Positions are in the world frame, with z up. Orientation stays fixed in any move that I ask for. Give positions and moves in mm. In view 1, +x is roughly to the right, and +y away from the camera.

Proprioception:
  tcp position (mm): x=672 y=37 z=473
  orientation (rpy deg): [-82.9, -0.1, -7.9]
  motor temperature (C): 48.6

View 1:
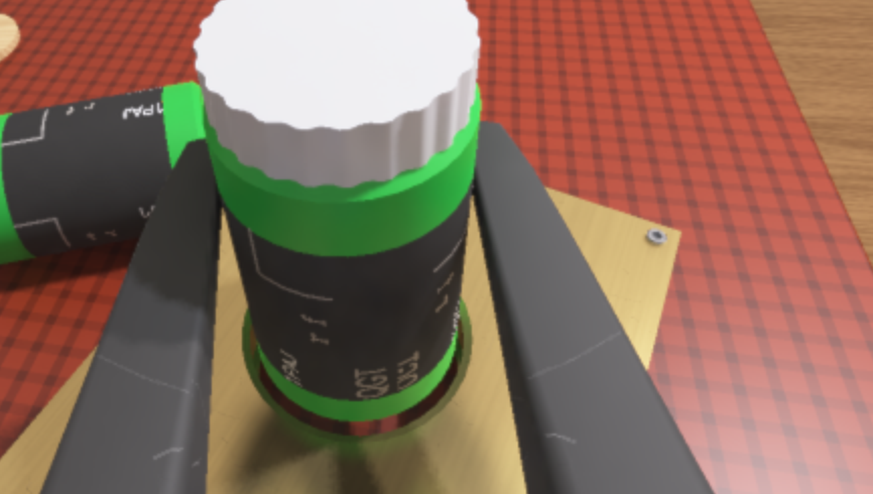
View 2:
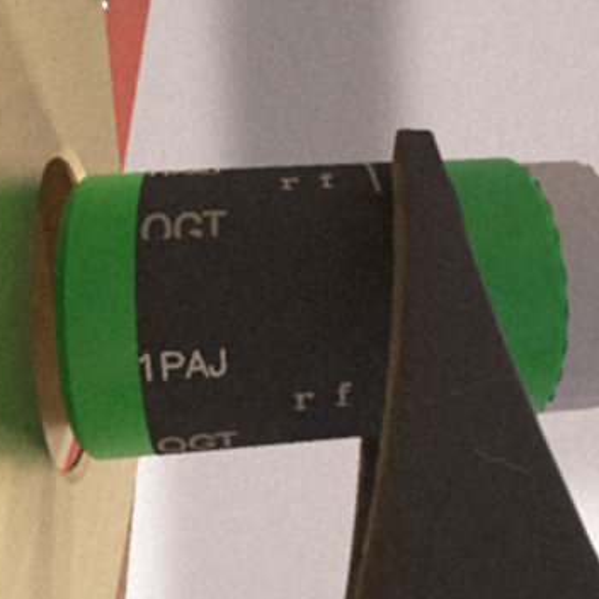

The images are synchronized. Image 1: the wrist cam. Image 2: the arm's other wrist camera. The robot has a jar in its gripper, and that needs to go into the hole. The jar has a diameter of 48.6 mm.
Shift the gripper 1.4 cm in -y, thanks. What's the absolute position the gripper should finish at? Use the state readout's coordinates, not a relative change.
x=672 y=23 z=473
